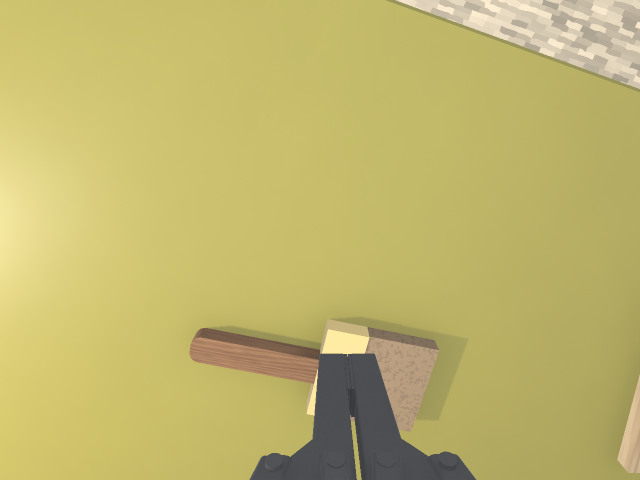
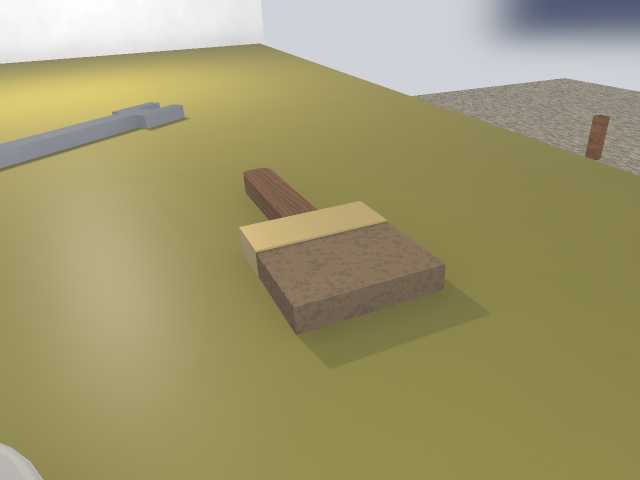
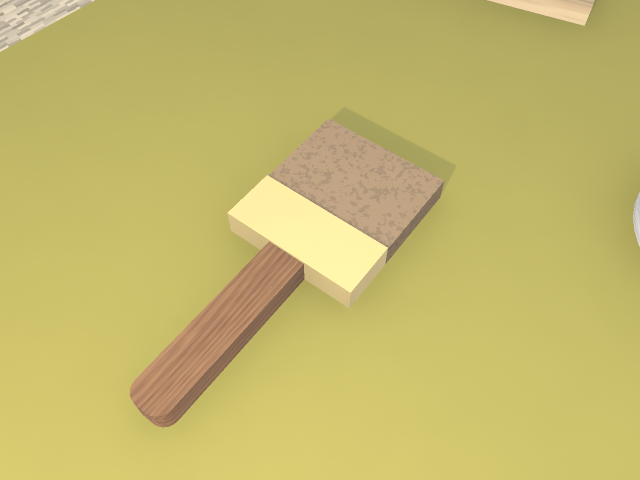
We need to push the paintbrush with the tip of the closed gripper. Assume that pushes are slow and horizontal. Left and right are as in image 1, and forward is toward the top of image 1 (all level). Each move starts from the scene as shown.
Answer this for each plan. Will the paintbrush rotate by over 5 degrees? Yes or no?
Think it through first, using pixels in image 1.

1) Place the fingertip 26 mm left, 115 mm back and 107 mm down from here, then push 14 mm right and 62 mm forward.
Center of mass: (334, 370)
Path: (295, 421) to (315, 341)
Looking along the push, its line passes 16 mm left of the center of mass.
Pushing on the left turns it clockwise.
Answer: Yes

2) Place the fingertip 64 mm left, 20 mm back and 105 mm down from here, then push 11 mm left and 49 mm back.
Center of mass: (334, 370)
Path: (230, 294) to (218, 365)
Looking along the push, its line passes 74 mm right of the center of mass.
Pushing on the right turns it counterclockwise.
Answer: Yes
